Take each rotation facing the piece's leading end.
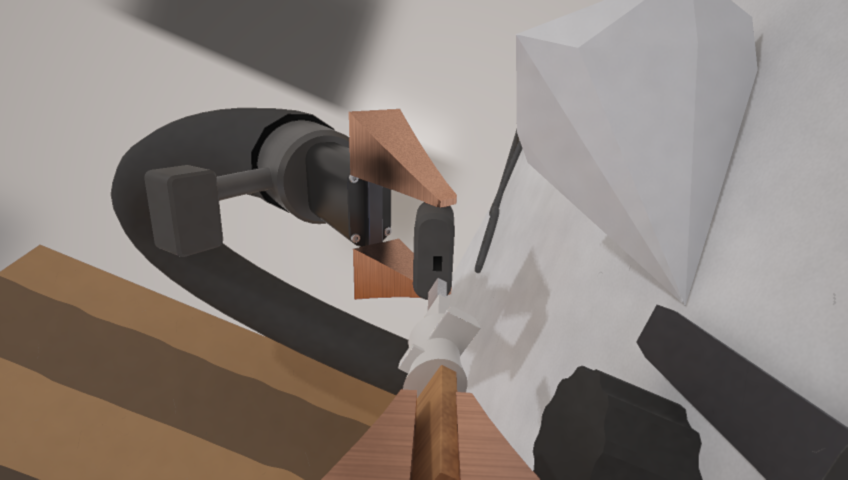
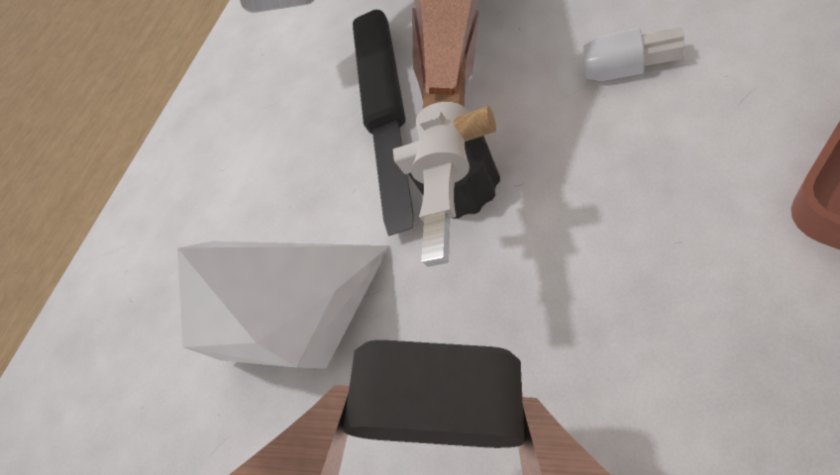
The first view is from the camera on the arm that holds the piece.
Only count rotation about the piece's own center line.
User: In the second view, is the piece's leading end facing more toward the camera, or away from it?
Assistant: Toward
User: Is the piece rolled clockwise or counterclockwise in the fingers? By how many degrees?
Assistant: Counterclockwise, 28°
